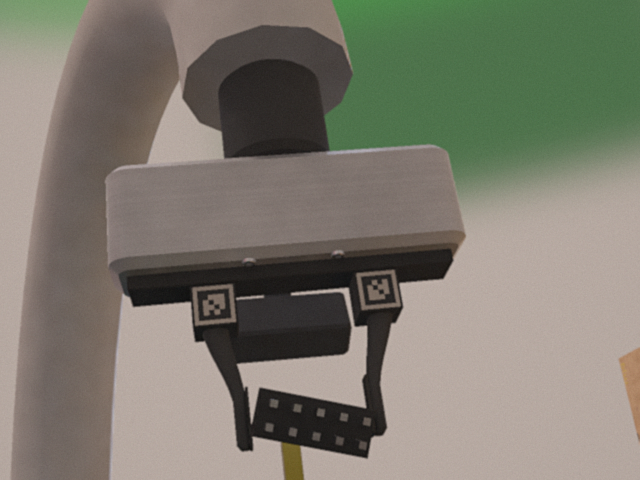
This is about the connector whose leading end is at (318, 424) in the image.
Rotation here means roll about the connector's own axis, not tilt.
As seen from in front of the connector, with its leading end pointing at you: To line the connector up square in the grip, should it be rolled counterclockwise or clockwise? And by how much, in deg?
17 degrees counterclockwise
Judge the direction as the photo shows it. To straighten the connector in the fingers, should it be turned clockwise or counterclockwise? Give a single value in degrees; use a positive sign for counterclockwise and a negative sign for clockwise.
17
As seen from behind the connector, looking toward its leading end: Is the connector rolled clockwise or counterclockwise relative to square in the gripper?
counterclockwise
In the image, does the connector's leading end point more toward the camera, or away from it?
toward
